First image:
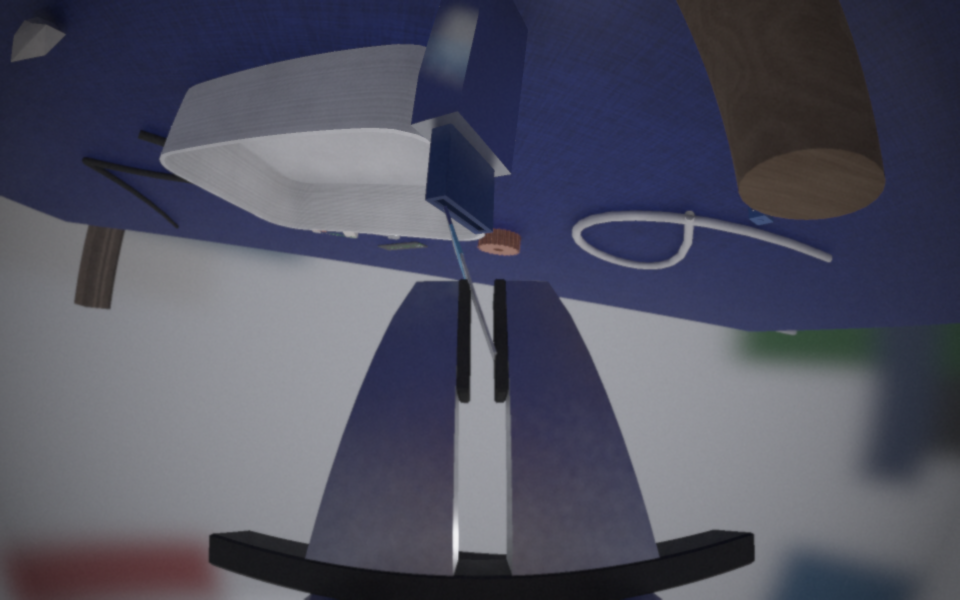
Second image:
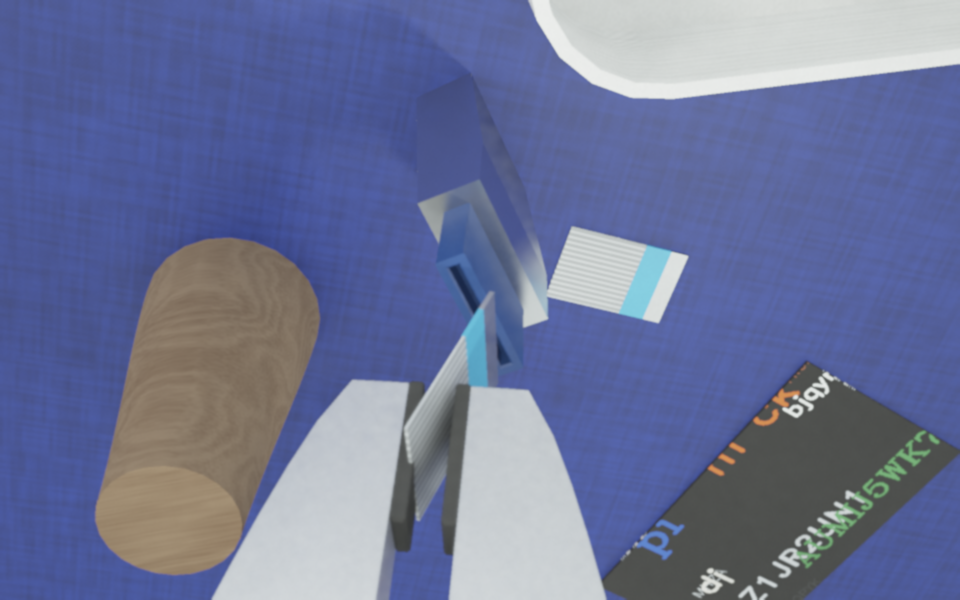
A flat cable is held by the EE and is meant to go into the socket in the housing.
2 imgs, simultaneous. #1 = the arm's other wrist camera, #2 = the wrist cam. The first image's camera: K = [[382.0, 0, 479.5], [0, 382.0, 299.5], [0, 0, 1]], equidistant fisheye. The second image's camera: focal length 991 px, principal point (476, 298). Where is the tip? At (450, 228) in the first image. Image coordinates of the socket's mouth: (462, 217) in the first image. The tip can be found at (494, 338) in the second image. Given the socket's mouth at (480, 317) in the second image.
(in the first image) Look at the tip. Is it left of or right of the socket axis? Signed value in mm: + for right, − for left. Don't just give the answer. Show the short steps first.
Tip at (450, 228), socket at (462, 217)
Gap along the axis ≈ 3.2 mm
Pushed straight in, it lands at (451, 214)
Its miss has a component of 11.0 px left
Scale that way ≈ 4.84 px/mm
Offset = 11.0 / 4.84 = 2.3 mm
=> -2.3

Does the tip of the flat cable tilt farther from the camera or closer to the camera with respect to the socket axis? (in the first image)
farther

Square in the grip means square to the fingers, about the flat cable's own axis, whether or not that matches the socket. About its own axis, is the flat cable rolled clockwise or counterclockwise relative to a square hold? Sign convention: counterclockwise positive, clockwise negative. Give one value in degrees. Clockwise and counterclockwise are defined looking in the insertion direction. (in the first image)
3

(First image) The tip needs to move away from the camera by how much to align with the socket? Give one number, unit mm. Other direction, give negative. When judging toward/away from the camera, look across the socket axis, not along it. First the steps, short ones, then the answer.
The first image: tip at (450, 228), socket at (462, 217)
The second image: tip at (494, 338), socket at (480, 317)
Let g be the gap along the axis, d the offset away from the first image's camera, and s the offset to the right in the first image
s ≈ -2.3 mm
In the first image it looks 2.4 mm out along the axis: 0.93 g + 0.36 d + 0.01 s = 2.4
In the second image it looks 3.0 mm out along the axis: 0.55 g - 0.83 d - 0.03 s = 3.0
Solving: g = 3.2 mm, d = -1.4 mm
=> 1.4

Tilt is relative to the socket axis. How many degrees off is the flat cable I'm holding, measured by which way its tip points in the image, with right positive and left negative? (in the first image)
-19°

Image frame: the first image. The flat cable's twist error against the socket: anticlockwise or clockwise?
The twist error is clockwise.

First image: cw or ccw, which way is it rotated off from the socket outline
cw
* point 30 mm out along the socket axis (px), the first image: (455, 363)
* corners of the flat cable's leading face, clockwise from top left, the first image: (443, 207), (446, 205), (456, 246), (453, 247)
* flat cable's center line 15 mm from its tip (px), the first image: (473, 295)
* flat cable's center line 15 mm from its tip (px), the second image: (452, 408)
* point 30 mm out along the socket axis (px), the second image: (470, 450)
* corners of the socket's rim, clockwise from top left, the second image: (448, 268), (459, 264), (511, 363), (500, 367)
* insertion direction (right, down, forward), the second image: [0.05, -0.53, 0.84]
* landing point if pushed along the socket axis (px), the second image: (494, 326)

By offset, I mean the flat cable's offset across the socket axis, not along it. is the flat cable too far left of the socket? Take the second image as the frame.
no

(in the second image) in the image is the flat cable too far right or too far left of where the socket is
too far right
